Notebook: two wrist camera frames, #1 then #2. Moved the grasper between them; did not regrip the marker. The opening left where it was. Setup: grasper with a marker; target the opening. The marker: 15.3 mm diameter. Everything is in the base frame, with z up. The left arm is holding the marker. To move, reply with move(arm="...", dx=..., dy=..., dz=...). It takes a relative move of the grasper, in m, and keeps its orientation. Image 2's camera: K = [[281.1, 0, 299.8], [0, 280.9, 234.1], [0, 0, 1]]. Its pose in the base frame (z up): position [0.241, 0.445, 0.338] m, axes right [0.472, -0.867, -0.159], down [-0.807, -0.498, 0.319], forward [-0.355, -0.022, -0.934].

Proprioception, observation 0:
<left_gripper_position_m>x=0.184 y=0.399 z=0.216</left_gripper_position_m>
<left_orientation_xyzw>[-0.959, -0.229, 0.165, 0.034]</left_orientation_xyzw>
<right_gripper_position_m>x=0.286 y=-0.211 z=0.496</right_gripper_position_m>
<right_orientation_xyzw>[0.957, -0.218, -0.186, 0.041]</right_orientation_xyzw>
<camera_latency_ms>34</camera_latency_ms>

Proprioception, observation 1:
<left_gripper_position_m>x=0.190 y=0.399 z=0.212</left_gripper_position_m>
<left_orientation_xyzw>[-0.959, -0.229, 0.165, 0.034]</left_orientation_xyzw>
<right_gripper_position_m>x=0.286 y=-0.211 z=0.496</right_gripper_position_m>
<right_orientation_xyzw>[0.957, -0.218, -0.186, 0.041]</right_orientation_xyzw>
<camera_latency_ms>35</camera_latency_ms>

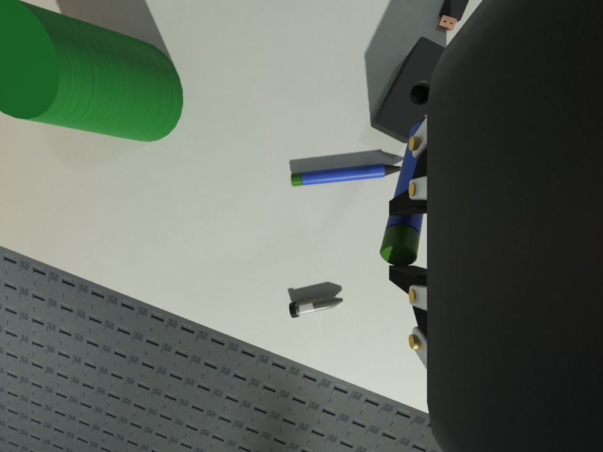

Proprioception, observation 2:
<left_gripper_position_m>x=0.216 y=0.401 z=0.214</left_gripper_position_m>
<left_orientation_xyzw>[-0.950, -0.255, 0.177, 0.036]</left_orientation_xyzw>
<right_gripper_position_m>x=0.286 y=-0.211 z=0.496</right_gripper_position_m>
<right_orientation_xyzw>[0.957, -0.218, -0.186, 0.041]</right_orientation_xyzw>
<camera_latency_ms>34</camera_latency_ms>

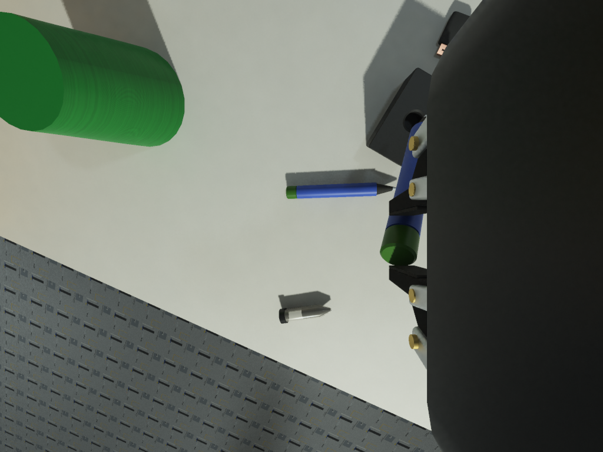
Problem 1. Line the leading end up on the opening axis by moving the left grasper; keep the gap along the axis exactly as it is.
move(arm="left", dx=0.003, dy=-0.005, dz=0.000)

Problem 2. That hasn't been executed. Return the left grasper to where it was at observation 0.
move(arm="left", dx=-0.032, dy=-0.002, dz=0.002)

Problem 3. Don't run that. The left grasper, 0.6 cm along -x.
move(arm="left", dx=-0.006, dy=0.000, dz=0.000)
